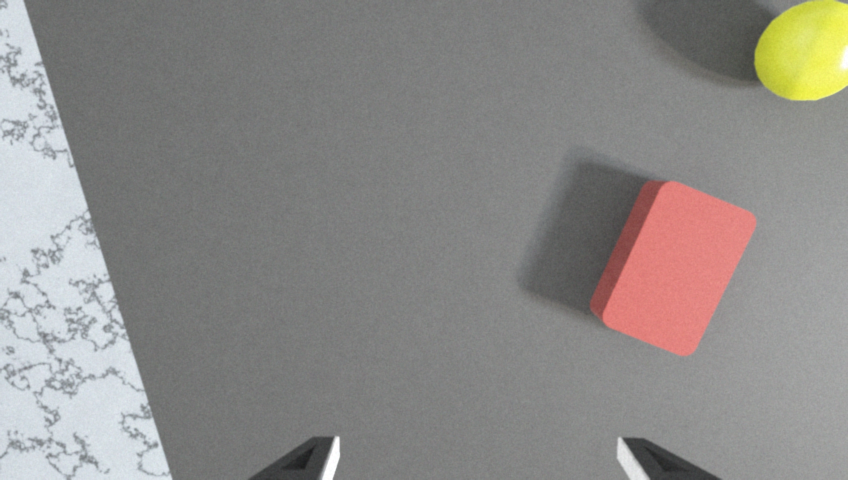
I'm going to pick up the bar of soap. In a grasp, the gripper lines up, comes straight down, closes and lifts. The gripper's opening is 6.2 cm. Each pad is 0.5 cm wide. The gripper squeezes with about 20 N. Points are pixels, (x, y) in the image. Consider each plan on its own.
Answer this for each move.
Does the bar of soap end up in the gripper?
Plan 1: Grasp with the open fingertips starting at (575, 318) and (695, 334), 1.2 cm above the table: No
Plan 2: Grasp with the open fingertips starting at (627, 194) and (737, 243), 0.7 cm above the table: Yes
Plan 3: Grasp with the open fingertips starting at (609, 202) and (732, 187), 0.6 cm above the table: No
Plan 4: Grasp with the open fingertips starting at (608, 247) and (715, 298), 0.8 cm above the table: Yes
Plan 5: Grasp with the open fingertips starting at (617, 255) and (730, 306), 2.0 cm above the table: Yes
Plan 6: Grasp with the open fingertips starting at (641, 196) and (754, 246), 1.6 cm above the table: Yes
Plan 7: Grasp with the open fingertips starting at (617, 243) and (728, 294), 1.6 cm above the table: Yes
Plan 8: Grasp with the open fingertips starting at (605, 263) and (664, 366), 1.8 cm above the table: No
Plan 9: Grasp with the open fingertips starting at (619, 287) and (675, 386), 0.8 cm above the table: No
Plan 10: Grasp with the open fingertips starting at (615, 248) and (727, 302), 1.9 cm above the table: Yes
